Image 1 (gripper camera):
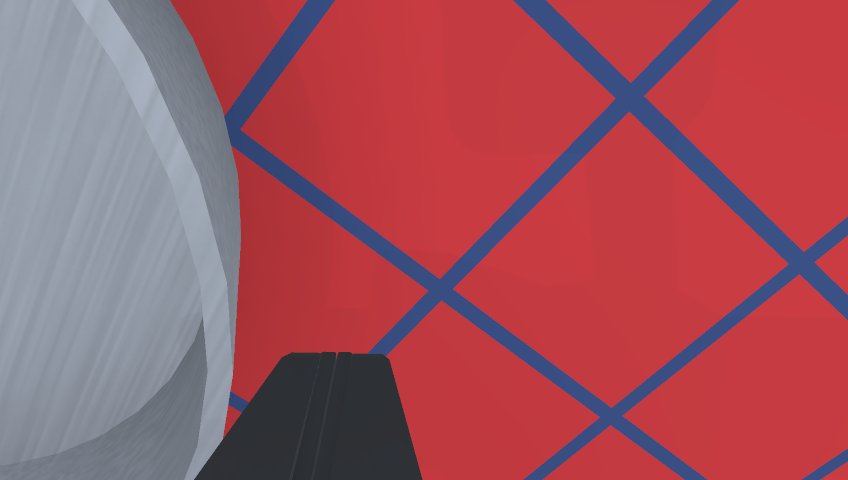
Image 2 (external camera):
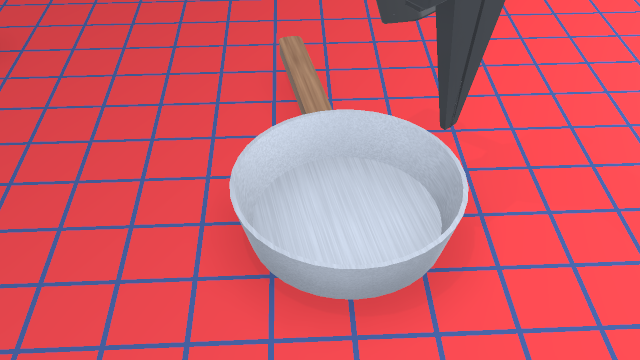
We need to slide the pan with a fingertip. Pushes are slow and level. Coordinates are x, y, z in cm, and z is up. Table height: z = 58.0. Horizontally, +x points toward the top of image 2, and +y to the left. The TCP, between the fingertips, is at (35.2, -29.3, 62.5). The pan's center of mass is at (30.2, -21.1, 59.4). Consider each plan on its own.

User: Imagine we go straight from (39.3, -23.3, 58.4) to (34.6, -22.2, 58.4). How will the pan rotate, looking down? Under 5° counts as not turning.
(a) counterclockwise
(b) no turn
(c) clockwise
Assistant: b

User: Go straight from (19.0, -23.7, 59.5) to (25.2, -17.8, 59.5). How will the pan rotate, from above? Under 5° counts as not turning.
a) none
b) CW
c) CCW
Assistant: b

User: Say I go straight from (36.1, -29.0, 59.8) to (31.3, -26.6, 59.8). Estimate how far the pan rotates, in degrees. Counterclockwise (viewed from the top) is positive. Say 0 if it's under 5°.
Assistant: -16

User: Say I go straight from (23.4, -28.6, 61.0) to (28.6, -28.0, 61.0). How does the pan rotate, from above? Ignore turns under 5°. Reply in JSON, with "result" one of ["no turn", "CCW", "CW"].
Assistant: {"result": "CCW"}

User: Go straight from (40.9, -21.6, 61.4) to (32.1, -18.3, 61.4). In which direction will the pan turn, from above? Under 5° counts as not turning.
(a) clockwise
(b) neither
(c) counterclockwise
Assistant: c

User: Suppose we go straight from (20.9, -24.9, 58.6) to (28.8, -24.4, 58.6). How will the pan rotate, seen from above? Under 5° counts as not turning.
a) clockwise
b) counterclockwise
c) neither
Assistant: b

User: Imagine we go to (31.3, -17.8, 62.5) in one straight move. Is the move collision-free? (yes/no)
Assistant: yes

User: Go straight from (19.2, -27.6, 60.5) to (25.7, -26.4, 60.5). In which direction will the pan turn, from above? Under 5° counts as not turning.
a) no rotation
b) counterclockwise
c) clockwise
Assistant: b

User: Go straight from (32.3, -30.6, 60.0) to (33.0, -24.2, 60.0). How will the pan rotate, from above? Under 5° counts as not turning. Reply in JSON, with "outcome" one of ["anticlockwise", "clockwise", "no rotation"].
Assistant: {"outcome": "anticlockwise"}

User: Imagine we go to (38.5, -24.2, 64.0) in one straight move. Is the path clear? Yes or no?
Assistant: Yes

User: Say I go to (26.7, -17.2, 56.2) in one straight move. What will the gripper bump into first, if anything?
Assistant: The pan
